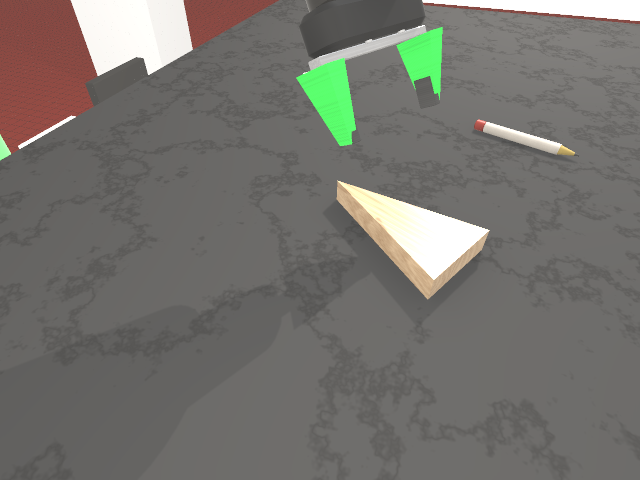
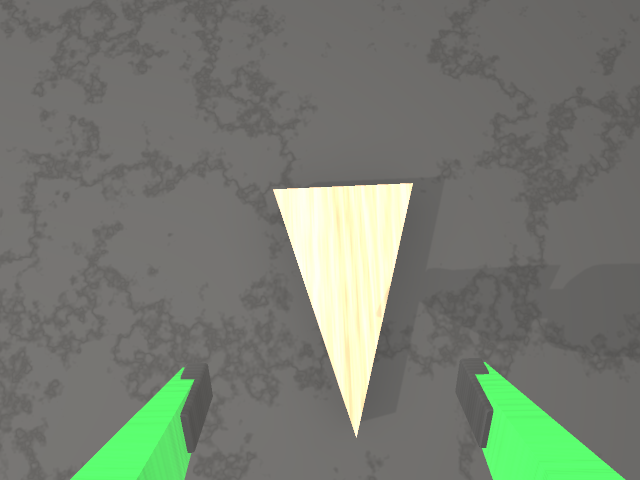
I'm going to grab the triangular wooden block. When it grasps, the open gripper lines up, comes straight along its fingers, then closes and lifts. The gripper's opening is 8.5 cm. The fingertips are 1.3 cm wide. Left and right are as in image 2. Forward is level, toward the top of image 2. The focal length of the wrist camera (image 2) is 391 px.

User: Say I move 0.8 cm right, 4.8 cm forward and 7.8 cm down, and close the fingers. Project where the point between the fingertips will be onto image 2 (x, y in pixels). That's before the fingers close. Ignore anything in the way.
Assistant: [344, 258]

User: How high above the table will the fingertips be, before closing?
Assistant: 1.2 cm

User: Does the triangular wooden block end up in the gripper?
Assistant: Yes.

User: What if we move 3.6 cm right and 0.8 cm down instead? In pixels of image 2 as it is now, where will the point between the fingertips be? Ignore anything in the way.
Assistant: [431, 373]

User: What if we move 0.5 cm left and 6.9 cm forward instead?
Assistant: [319, 183]

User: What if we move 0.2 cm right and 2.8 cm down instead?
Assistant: [337, 363]

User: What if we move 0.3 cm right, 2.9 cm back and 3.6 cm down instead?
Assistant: [339, 429]

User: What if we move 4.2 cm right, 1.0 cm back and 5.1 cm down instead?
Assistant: [420, 376]

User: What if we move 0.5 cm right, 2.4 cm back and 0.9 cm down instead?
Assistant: [347, 441]
